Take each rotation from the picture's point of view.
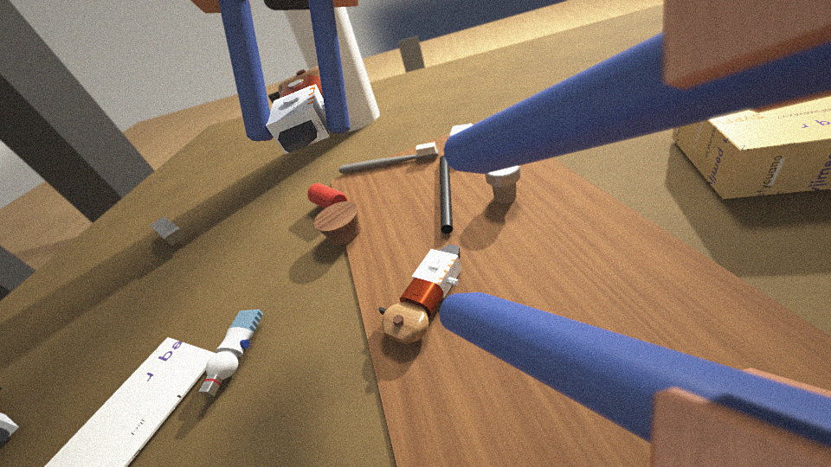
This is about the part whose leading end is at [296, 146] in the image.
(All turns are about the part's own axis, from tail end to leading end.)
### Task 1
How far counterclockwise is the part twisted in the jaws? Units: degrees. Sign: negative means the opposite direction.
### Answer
17.2

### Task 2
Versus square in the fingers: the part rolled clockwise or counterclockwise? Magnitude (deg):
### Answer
Counterclockwise, 17.2°
